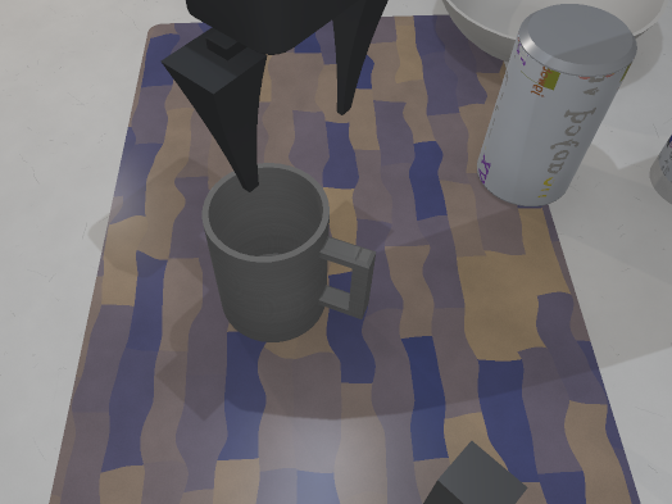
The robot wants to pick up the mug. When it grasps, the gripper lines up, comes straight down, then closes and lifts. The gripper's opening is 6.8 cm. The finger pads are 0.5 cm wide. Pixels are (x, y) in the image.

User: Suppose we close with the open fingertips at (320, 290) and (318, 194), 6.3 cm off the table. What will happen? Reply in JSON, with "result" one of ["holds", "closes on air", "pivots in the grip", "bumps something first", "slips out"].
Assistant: {"result": "holds"}
